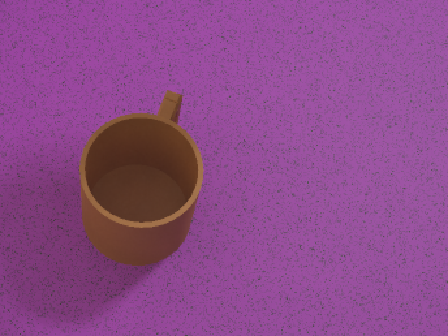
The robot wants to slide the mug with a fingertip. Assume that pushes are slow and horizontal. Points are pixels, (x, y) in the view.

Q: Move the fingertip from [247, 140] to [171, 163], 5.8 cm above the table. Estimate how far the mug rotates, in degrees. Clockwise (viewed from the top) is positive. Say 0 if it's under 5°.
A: 0
